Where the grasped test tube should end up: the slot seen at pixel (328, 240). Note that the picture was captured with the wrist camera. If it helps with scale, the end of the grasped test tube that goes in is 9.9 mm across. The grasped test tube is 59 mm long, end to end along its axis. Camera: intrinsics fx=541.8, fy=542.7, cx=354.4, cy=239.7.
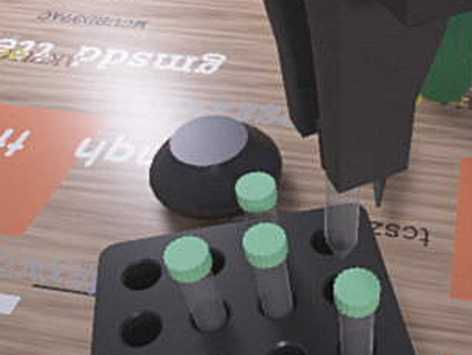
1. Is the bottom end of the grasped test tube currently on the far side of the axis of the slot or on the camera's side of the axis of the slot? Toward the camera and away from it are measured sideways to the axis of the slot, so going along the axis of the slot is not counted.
Camera's side
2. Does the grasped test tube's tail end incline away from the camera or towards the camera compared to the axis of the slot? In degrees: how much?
2° towards
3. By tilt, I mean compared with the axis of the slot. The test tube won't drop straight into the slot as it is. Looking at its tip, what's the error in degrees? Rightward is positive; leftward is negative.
-2°
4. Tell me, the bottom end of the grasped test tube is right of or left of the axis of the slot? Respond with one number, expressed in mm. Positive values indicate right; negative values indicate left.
4
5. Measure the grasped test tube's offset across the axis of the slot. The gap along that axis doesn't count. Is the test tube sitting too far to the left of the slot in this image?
No
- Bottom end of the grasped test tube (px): x=341, y=255
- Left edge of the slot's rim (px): x=311, y=241
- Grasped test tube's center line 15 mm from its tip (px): x=341, y=226
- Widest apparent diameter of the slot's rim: 34 px
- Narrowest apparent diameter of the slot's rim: 26 px
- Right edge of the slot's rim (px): x=345, y=239
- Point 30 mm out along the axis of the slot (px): x=325, y=181
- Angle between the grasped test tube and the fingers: 5°
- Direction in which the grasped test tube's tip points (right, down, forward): [-0.04, 0.61, 0.79]
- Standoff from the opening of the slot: 12 mm
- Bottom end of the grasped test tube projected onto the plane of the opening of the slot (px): x=341, y=276
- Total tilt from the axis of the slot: 3°
